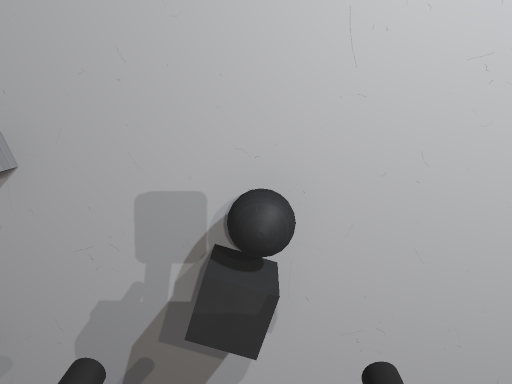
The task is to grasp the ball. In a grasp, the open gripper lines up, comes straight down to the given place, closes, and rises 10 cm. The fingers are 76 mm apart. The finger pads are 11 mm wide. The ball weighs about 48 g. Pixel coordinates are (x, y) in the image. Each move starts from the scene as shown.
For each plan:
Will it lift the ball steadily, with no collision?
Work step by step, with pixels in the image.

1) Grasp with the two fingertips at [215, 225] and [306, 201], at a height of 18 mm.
Way in: clear.
The fingers overlap it by 36 mm from their tips.
Width at the pads: 51 mm
Once gripped, the pads press on it about 10° from head-on.
Weight: about 48 g
Center of mass: [261, 222], 4 mm horizontally from the middle of where it's gripped
The pads can hold that.
Answer: Yes.

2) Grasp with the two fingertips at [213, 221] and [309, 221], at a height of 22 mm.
Way in: clear.
The fingers overlap it by 32 mm from their tips.
Width at the pads: 53 mm
Once gripped, the pads press on it head-on.
Weight: about 48 g
Center of mass: [261, 222], 1 mm horizontally from the middle of where it's gripped
The pads can hold that.
Answer: Yes.

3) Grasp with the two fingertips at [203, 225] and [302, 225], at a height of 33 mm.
Way in: clear.
The fingers overlap it by 20 mm from their tips.
Width at the pads: 51 mm
Once gripped, the pads press on it about 15° from head-on.
Weight: about 48 g
Center of mass: [261, 222], 0 mm horizontally from the middle of where it's gripped
The pads can hold that.
Answer: Yes.
